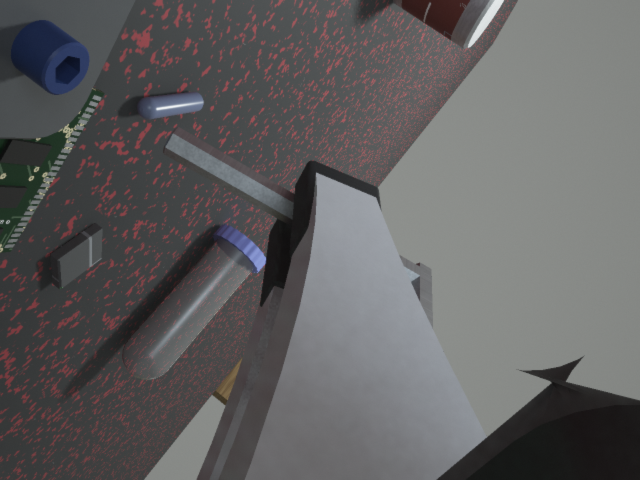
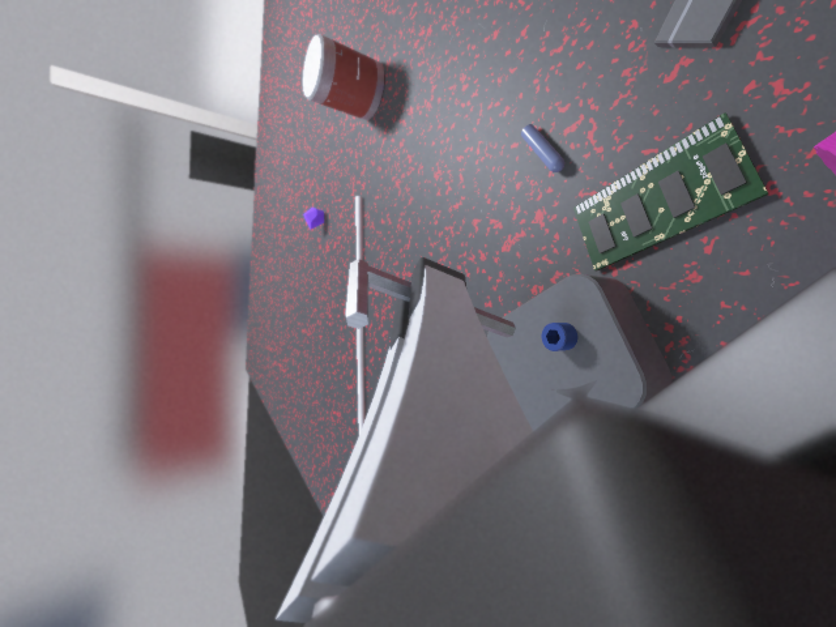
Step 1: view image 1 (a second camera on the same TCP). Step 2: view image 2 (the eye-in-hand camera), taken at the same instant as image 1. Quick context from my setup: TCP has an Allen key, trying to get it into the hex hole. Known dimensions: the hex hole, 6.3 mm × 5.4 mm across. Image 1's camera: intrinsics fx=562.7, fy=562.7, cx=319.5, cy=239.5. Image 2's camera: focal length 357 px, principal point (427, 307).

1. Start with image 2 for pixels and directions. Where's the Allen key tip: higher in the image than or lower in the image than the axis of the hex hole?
higher

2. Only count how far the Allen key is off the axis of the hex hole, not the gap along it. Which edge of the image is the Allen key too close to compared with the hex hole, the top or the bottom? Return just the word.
top

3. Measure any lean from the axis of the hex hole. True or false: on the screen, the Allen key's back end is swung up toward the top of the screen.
True

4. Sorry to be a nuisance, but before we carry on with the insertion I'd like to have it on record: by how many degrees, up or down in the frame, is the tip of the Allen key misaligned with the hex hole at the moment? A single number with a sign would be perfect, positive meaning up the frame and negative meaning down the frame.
-18°

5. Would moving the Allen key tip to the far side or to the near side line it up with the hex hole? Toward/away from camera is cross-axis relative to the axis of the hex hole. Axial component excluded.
near side

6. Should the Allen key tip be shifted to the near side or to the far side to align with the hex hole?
near side

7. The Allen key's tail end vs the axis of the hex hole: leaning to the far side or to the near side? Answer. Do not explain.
far side

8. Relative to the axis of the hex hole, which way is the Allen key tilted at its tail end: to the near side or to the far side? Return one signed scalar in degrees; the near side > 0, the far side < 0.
-9

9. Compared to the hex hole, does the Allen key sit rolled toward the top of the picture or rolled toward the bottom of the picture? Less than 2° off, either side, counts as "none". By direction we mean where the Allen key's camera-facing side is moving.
up

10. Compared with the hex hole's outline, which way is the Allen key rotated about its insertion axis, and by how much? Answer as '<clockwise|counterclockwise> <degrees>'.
counterclockwise 18

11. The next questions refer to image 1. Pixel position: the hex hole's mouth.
(67, 70)

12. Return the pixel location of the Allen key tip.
(169, 139)

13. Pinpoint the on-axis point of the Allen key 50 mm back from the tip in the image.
(397, 269)

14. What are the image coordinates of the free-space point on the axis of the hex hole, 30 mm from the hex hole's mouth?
(195, 165)

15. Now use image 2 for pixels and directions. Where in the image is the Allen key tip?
(510, 330)

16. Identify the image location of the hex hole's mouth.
(552, 337)

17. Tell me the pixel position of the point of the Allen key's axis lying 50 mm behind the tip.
(376, 279)

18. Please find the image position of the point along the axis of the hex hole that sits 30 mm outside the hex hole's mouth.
(497, 340)

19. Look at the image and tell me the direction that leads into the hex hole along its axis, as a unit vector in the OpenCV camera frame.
[0.81, 0.01, 0.59]

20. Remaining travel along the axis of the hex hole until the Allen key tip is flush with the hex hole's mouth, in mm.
21.9 mm

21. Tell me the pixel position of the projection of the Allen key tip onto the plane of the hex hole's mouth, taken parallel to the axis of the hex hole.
(549, 329)

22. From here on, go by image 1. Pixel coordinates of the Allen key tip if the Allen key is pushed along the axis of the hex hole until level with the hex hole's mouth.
(79, 73)

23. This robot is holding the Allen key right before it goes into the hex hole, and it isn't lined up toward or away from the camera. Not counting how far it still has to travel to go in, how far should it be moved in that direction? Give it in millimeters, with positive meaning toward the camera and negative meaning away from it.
+3.1 mm

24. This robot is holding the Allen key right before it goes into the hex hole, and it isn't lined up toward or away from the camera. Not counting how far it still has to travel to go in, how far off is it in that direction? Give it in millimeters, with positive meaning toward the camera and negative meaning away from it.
-3.1 mm
